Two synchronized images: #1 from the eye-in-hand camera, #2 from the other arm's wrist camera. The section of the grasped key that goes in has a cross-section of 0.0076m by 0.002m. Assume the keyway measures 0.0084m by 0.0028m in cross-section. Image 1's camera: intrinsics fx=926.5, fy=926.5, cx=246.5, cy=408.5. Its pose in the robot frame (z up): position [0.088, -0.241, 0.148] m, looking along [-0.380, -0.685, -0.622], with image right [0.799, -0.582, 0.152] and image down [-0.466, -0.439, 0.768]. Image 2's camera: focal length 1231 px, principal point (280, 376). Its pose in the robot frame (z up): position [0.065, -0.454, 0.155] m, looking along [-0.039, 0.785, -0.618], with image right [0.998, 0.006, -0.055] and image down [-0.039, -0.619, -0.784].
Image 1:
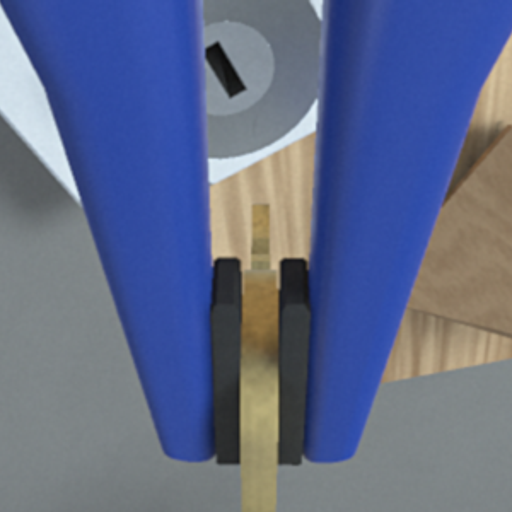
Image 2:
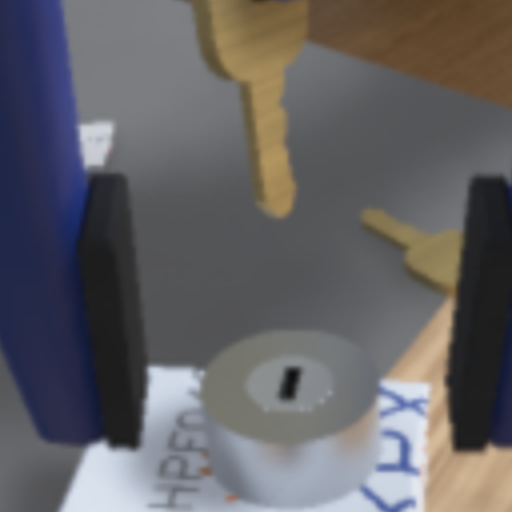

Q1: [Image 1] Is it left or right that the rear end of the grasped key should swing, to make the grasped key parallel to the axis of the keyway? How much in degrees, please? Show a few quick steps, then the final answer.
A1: Tip at (260, 212)
30 mm back along its center line: (259, 397)
If it were straight, that would be at (313, 417)
The difference has a component of 46.1 px left
At about 10.91 px/mm, that's 46.1 / 10.91 = 4.2 mm
Its rear end leans asin(4.2 / 30) = 8° that way, so its tip points right
Answer: Right, 8°
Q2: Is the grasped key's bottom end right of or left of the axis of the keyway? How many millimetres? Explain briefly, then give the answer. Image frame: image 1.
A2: Tip at (260, 212), keyway at (224, 70)
Gap along the axis ≈ 30.2 mm
Pushed straight in, it lands at (224, 68)
Its miss has a component of 0.4 px right
Scale that way ≈ 7.5 px/mm
Offset = 0.4 / 7.5 = 0.1 mm
Answer: Right, 0.1 mm
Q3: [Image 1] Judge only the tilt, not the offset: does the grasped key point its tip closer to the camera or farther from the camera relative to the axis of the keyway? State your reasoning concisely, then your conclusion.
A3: Tip at (260, 212)
30 mm back along its center line: (259, 397)
If it were straight, that would be at (313, 417)
The difference has a component of 27.9 px closer to the camera
At about 6.72 px/mm, that's 27.9 / 6.72 = 4.2 mm
Its rear end leans asin(4.2 / 30) = 8° that way, so its tip points farther from the camera
Answer: Farther
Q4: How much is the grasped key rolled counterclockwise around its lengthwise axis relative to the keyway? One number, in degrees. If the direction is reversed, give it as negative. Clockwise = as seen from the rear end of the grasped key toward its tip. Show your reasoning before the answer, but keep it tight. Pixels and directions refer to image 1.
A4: Across its tip, its midline runs from (252, 212) to (269, 212)
Matched to the keyway, that would run from (253, 216) to (268, 209)
So it's rolled about 27° clockwise
Answer: -27
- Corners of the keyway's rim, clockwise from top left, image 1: (200, 50), (218, 40), (247, 89), (229, 98)
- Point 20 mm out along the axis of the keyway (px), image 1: (247, 160)
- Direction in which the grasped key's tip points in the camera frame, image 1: [0.01, -0.71, 0.71]
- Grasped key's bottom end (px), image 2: (280, 213)
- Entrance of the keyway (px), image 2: (290, 383)
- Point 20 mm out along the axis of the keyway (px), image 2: (283, 275)
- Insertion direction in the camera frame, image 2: [0.06, 0.78, 0.62]
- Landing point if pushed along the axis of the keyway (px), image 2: (290, 382)
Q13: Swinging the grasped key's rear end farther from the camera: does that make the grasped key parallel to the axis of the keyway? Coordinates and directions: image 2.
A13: No
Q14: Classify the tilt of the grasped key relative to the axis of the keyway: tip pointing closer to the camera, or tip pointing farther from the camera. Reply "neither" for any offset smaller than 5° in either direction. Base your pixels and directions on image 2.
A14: Closer
